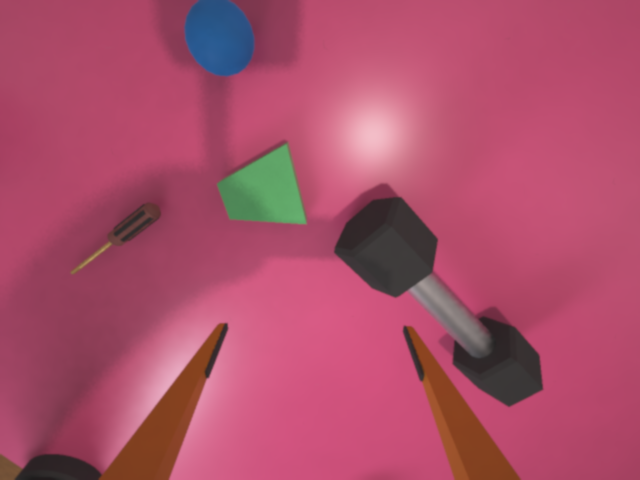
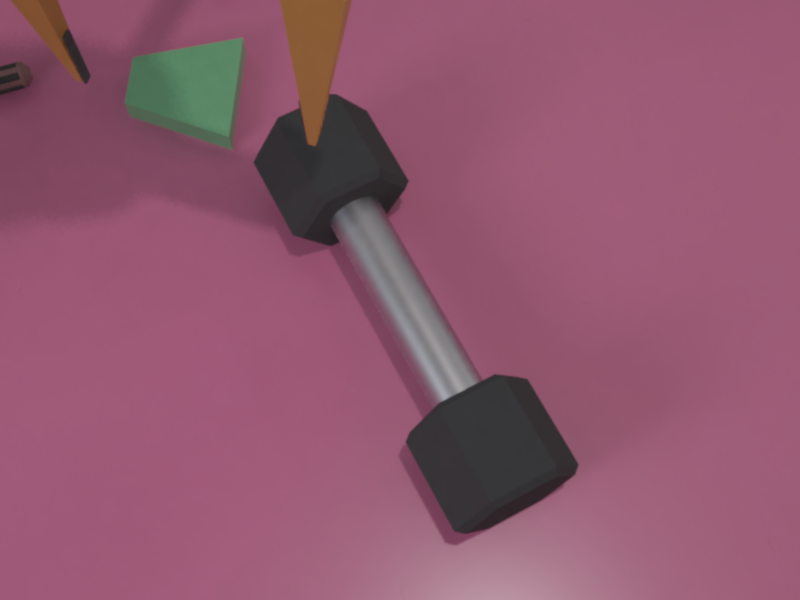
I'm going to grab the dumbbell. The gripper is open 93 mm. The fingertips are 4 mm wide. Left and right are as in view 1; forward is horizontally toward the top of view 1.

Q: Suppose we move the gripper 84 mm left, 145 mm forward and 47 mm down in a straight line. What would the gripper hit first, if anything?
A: Nothing
